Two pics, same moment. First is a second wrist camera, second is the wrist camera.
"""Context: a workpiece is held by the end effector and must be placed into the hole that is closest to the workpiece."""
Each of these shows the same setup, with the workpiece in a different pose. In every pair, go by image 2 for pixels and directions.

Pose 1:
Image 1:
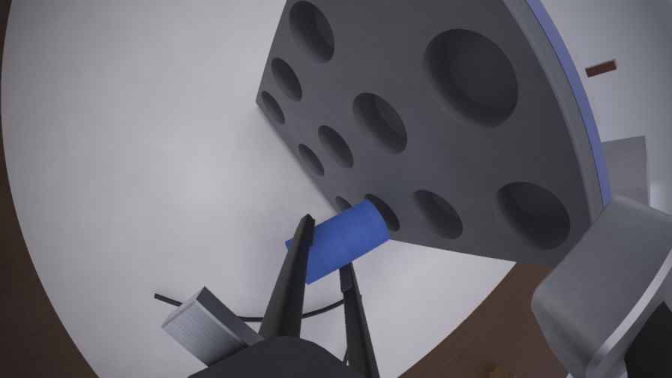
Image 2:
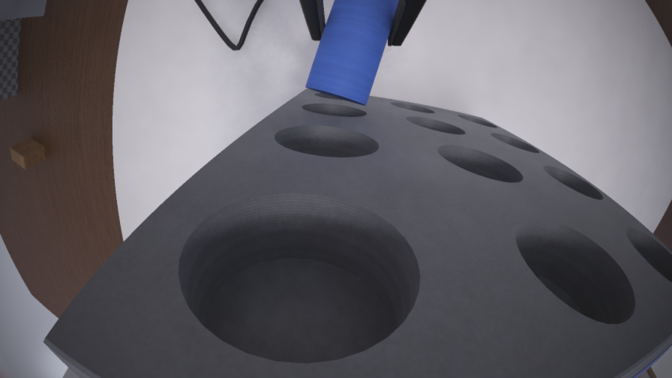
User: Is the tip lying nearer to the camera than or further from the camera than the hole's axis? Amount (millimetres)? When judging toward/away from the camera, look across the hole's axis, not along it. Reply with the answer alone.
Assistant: 3.1 mm nearer
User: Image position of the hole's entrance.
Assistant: (334, 109)
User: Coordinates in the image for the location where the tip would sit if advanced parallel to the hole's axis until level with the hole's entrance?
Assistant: (334, 110)
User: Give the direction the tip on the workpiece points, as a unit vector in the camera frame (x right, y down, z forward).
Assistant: [-0.30, 0.91, 0.28]

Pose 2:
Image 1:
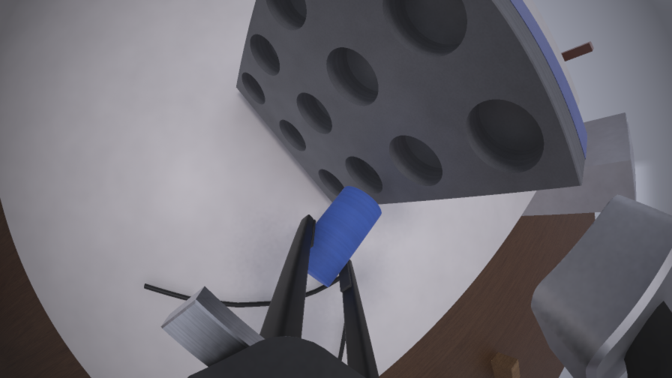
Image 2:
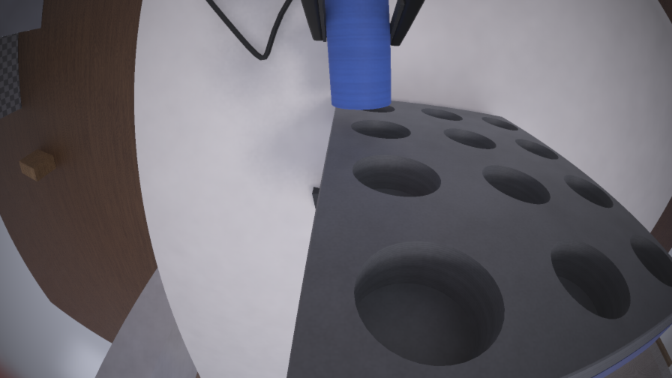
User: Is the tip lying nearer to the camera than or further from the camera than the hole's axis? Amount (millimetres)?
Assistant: 2.6 mm nearer
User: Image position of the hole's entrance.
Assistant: (381, 128)
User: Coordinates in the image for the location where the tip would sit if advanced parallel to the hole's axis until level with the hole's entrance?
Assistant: (359, 127)
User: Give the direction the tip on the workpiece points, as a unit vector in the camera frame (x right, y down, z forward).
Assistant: [0.06, 0.85, 0.52]
